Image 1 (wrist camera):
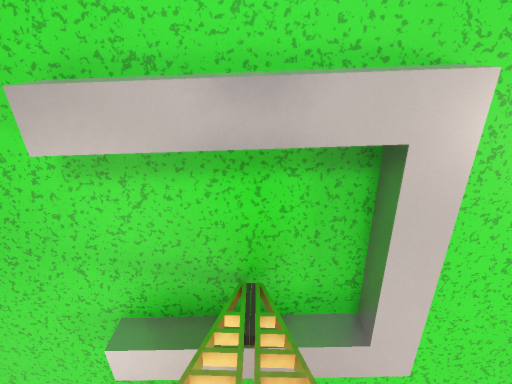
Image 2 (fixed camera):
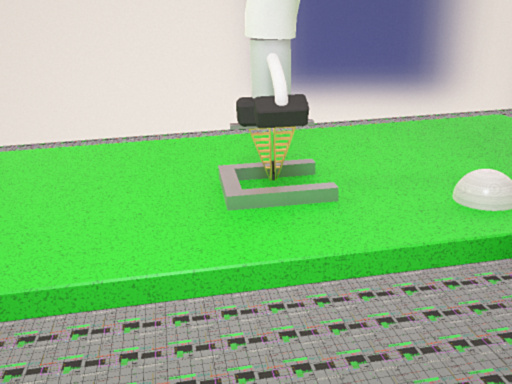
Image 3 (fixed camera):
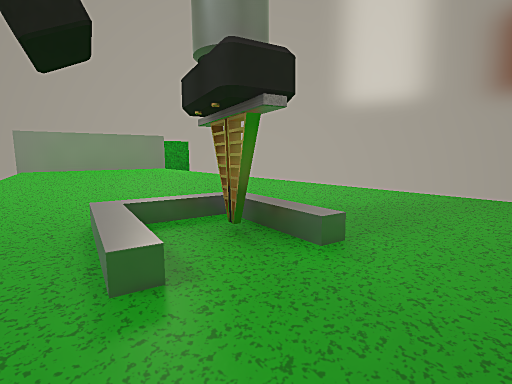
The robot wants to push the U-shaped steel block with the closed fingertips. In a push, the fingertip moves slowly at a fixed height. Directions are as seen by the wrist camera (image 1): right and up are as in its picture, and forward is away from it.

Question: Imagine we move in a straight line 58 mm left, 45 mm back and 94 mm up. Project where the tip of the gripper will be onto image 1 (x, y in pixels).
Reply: (46, 8)

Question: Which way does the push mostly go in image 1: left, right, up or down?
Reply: up

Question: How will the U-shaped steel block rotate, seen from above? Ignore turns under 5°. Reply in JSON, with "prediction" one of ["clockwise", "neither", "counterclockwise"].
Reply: {"prediction": "clockwise"}
